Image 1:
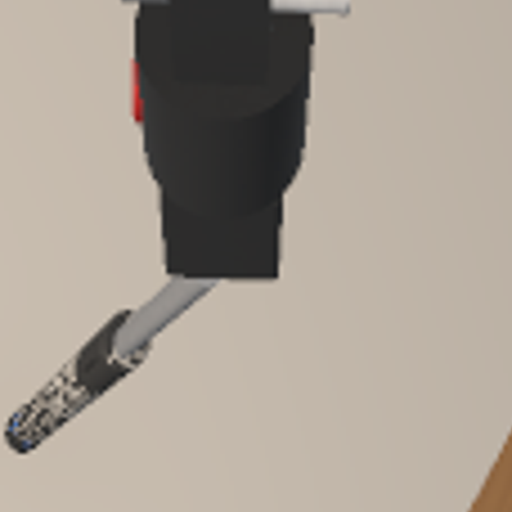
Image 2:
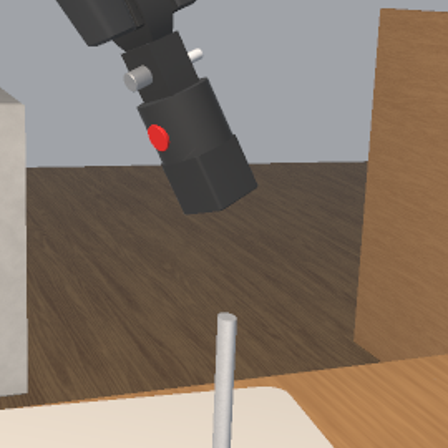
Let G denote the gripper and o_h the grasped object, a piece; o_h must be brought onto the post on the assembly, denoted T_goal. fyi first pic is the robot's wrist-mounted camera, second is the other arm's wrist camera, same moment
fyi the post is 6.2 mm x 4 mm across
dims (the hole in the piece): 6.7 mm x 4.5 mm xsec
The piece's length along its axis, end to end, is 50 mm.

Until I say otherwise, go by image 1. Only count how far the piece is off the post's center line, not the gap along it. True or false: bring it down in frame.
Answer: False

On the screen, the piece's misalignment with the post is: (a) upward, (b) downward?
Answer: (b) downward

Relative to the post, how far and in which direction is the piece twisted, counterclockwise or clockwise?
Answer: It's twisted 18° counterclockwise.

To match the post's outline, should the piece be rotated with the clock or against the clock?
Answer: with

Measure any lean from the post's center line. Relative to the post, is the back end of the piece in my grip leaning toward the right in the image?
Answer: No

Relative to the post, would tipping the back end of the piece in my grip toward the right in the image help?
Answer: Yes

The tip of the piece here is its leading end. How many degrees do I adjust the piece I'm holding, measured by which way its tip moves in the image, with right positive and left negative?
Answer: -19°

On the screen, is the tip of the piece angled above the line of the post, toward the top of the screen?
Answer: No

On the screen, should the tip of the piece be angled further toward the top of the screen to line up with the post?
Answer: Yes

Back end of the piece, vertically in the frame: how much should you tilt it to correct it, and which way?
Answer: 18°, down

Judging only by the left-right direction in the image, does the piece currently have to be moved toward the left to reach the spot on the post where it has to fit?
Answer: No

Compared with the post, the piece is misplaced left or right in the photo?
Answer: Left
